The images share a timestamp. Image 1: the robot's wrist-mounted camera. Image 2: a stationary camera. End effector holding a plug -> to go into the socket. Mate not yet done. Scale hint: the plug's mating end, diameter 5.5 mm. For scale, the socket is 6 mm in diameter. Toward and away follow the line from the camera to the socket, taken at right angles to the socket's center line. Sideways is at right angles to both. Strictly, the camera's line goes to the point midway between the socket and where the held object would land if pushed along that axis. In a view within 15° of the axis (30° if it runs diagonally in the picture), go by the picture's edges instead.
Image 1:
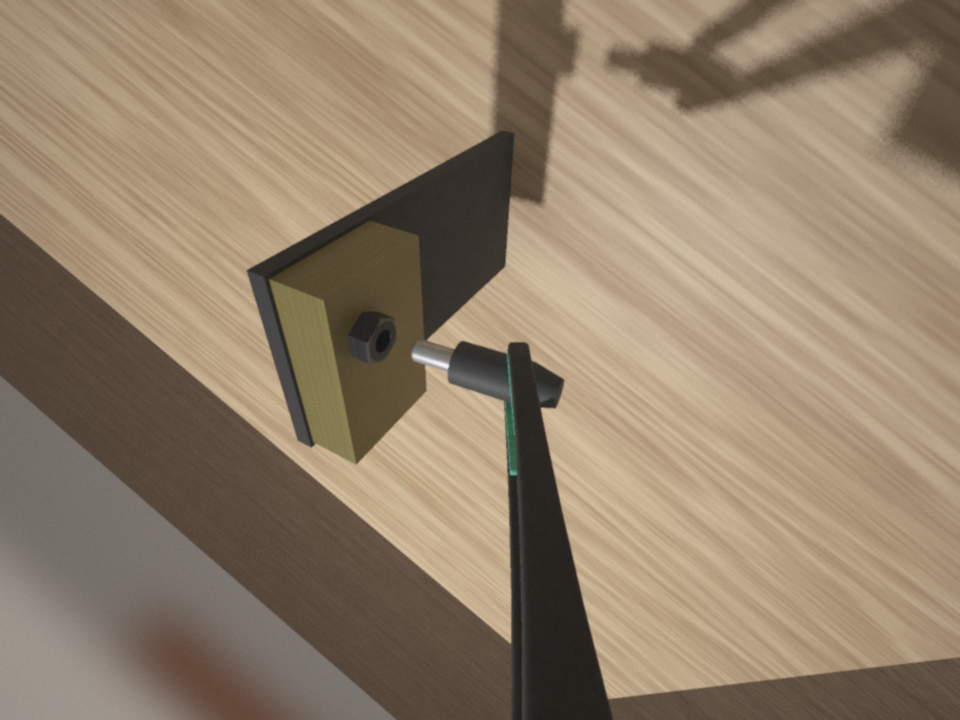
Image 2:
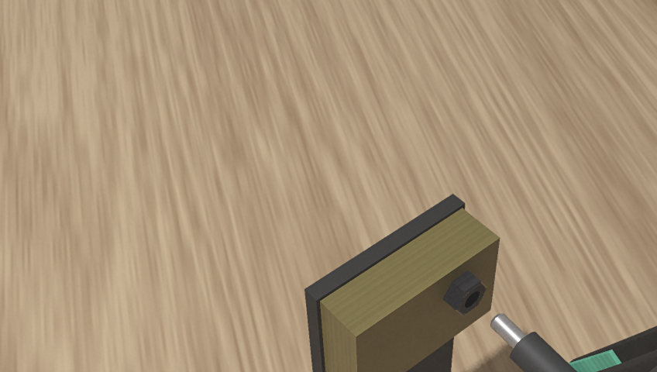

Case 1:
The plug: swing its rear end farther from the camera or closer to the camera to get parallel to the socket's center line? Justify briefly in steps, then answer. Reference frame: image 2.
If it were straight, the plug would be seen about 68° from end-on
It's seen about 73° from end-on
Its rear end leans 73 - 68 = 5° farther from the camera, so its leading end points closer to the camera
So: closer

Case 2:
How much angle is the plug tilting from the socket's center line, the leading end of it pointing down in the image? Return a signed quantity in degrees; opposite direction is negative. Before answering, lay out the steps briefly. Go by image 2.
Leading end at [495, 318]
20 mm back along its center line: [546, 367]
If it were straight, that would be at [547, 363]
The difference has a component of 4.3 px down in the image
At about 3.6 px/mm, that's 4.3 / 3.6 = 1.2 mm
Its rear end leans asin(1.2 / 20) = 3° that way, so its leading end points up in the image
So: -3

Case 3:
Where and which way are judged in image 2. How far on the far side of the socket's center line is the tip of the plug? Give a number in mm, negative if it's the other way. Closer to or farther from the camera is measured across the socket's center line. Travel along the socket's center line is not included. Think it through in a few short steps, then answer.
Image 2: leading end at [495, 318], socket at [472, 299]
Image 1: leading end at [414, 349], socket at [383, 341]
Let g be the gap along the axis, d the offset away from image 2's camera, and s the offset downward in image 2
s ≈ -0.2 mm
In image 2 it looks 8.5 mm out along the axis: 0.91 g + 0.4 d = 8.5
In image 1 it looks -1.1 mm across the axis (down is positive): -0.97 d + 0.23 s = -1.1
Solving: g = 8.9 mm, d = 1.1 mm
So: 1.1
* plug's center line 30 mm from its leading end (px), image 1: [535, 386]
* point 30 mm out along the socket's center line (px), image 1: [491, 385]
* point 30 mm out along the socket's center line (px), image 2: [549, 365]
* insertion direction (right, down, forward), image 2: [-0.62, -0.54, 0.57]
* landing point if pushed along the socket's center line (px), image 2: [473, 299]
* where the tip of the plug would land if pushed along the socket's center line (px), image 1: [384, 337]

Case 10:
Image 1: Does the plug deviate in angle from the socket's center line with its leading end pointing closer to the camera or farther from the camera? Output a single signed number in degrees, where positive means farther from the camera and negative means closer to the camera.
-5

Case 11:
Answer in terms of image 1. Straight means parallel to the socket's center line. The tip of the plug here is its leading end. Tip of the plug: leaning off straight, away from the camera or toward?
Toward
